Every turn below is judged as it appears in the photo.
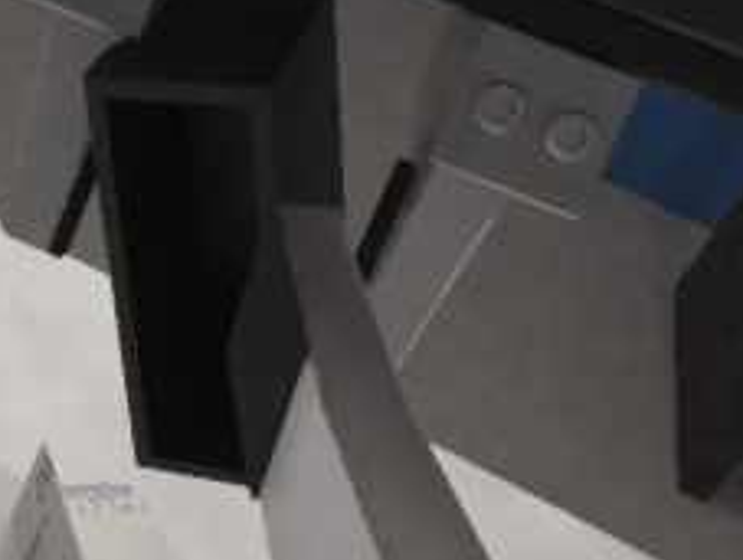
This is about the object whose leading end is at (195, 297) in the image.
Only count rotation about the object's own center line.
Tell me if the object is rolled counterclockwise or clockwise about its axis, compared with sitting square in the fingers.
Counterclockwise

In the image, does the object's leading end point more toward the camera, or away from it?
Toward
